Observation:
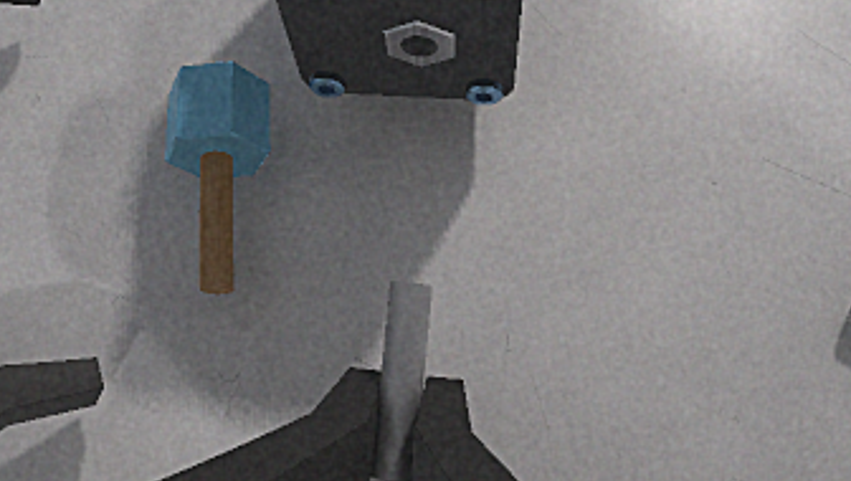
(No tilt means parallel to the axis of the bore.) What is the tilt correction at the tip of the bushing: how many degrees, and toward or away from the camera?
13° away from the camera
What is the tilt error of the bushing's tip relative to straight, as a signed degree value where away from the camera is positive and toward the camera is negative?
-13°
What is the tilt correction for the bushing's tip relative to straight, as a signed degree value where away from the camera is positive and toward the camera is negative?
+13°
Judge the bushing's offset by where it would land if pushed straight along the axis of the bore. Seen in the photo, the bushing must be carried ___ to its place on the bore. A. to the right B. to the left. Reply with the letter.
B
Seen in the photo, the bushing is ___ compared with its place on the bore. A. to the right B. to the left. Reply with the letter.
A
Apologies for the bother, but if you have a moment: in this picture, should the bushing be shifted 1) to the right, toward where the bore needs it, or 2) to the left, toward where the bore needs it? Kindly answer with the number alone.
2
